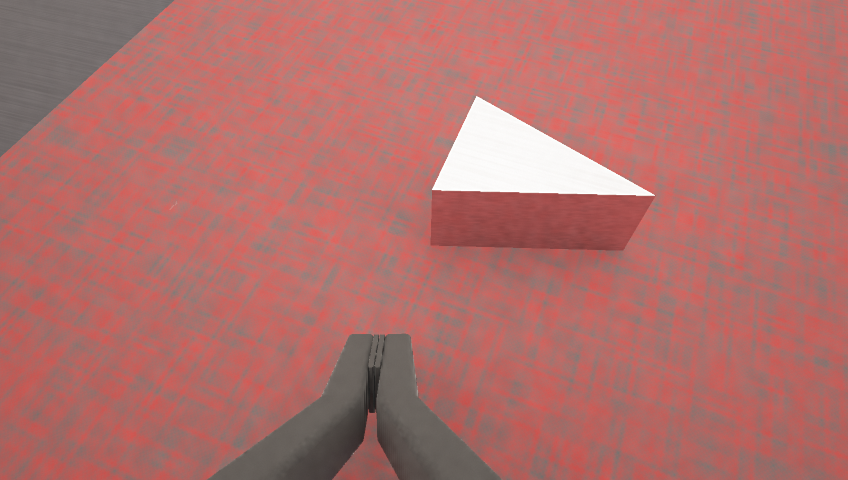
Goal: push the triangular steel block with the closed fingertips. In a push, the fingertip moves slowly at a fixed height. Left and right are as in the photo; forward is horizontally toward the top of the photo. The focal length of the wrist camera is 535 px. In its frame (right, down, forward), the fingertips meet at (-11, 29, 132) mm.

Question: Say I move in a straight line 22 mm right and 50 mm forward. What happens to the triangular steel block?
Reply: It slides, and turns clockwise by about 25° (seen from above).

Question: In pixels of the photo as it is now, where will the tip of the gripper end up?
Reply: (461, 194)

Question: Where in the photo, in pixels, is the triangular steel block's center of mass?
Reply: (512, 188)

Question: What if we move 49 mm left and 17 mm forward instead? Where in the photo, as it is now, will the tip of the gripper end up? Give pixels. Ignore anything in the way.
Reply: (196, 294)
